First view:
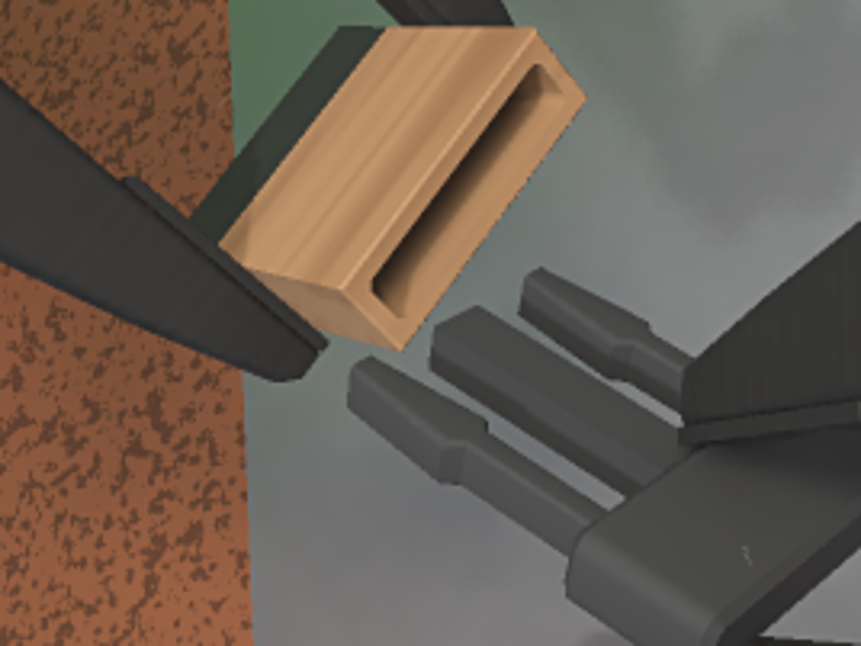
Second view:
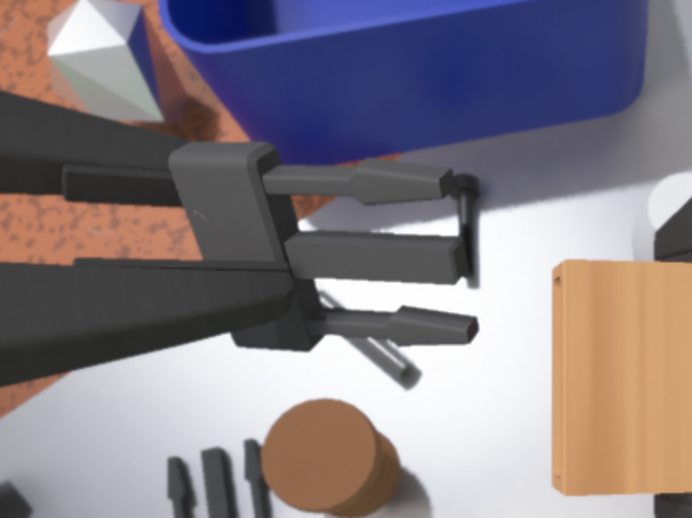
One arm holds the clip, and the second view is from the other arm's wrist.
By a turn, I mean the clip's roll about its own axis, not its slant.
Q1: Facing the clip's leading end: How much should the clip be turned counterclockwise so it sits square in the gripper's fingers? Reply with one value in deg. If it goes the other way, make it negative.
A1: 30
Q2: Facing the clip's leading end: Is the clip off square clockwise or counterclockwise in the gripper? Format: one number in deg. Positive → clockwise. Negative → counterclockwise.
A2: 30
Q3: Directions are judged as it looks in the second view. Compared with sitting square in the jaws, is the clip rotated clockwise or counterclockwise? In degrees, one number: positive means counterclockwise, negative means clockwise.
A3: -30
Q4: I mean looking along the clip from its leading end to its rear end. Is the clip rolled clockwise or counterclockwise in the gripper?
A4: clockwise
